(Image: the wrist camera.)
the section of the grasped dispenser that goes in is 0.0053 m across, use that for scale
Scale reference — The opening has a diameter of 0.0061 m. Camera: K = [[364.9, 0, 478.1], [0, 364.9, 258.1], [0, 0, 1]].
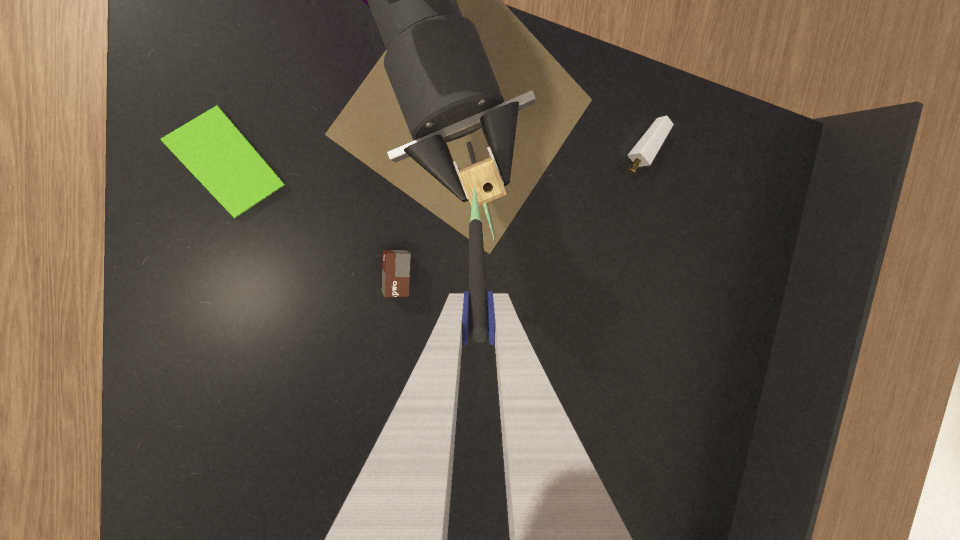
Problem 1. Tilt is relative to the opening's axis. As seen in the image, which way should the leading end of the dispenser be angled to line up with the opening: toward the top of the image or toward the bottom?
bottom

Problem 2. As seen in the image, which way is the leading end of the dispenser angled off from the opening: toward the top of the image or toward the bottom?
top

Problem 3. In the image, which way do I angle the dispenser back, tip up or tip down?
Tip down

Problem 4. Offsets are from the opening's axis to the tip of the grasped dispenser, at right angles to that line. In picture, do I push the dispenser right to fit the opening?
Yes

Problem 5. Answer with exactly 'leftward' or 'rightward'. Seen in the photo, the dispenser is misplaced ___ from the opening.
leftward

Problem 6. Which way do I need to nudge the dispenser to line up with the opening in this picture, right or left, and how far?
Right, 8.1 mm
